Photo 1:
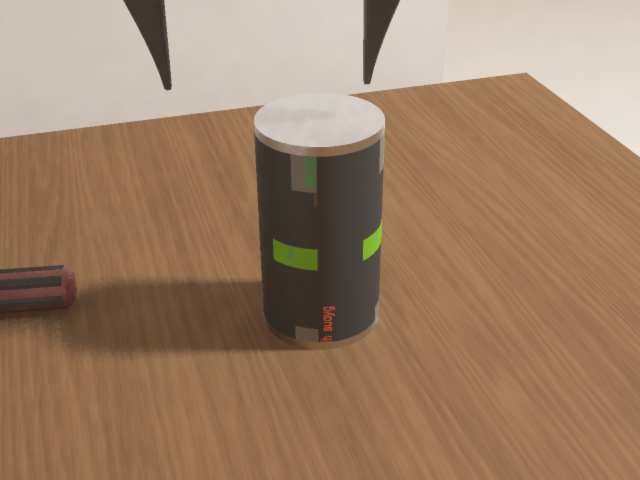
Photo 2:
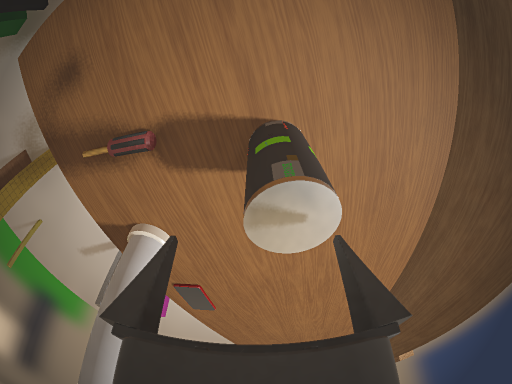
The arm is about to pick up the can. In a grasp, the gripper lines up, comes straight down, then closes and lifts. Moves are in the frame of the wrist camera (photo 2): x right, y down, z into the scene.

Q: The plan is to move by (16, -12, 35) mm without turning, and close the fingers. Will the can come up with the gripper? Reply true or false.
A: true
